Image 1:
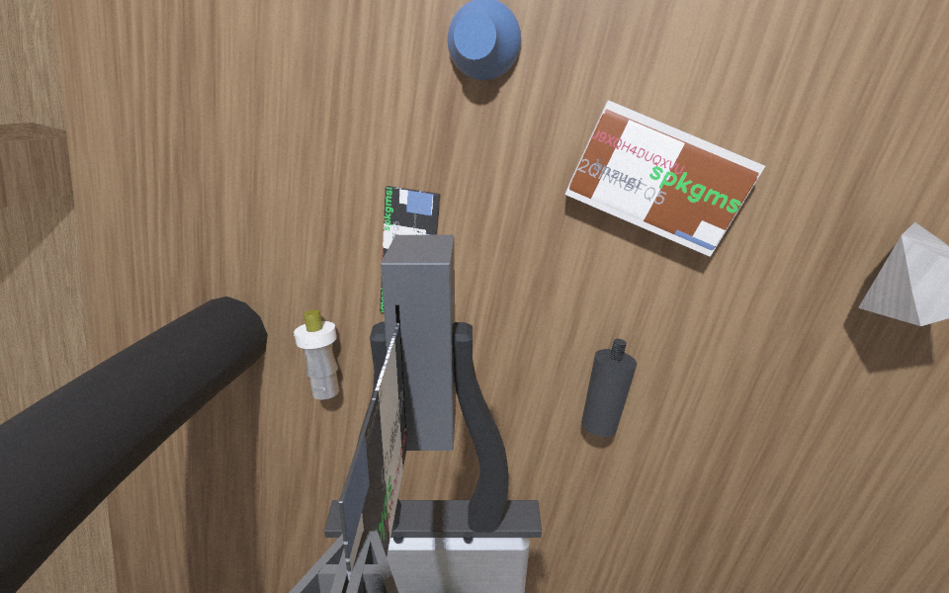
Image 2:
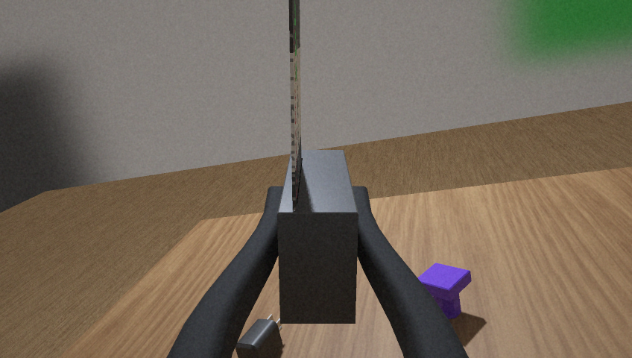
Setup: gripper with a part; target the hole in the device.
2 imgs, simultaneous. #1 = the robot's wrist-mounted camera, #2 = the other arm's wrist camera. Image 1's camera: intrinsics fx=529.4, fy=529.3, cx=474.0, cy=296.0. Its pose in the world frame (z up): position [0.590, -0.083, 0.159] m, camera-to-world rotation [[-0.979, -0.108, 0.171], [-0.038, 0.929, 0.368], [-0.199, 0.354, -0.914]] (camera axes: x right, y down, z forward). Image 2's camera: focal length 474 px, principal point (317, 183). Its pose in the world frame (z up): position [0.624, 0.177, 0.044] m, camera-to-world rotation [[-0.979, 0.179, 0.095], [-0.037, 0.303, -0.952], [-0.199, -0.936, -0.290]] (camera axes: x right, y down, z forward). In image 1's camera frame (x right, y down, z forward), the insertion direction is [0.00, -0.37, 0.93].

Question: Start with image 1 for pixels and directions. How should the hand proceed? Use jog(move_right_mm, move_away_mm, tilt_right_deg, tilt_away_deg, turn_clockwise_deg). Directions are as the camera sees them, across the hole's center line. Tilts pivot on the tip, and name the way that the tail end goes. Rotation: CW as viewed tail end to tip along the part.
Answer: jog(-1.7, -6.5, 0, 0, 0)

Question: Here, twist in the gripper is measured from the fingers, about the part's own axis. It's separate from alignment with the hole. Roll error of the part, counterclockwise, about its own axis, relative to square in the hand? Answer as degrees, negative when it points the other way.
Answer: 0
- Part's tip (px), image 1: (402, 390)
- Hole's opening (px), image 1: (401, 373)
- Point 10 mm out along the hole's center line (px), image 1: (397, 388)
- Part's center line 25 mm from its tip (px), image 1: (392, 430)
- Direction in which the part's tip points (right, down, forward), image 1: [0.00, -0.37, 0.93]
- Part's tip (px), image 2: (297, 182)
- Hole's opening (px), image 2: (298, 177)
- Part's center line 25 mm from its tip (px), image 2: (296, 109)
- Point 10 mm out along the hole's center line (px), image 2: (298, 150)
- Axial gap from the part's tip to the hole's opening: 0.1 mm
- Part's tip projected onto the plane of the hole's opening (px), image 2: (297, 183)
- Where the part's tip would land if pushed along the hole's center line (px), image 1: (402, 389)
